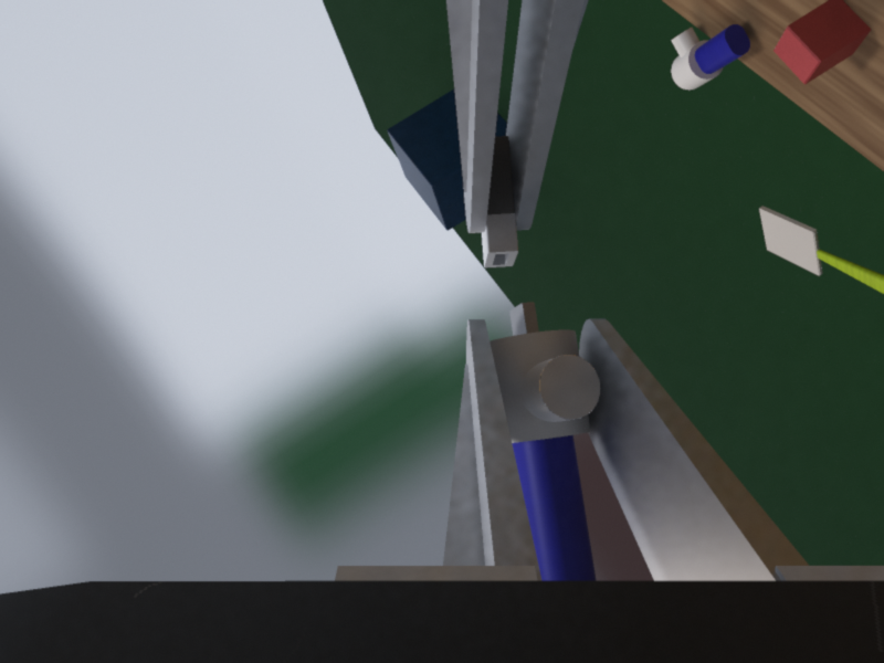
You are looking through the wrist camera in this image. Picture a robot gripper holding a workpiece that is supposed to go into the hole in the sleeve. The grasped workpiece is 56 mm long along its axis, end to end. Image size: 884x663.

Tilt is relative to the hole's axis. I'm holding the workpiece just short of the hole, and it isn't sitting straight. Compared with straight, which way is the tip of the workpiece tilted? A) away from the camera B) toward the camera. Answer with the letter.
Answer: B
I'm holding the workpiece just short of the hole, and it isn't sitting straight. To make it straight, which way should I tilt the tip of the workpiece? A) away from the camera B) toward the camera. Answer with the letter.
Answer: A
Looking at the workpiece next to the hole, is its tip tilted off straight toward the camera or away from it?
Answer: Its tip is tilted off toward the camera.
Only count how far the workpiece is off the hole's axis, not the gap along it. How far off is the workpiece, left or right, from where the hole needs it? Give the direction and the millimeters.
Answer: 3 mm right
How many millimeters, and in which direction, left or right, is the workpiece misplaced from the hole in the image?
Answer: 3 mm, right
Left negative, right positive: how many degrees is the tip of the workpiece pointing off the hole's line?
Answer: -4°
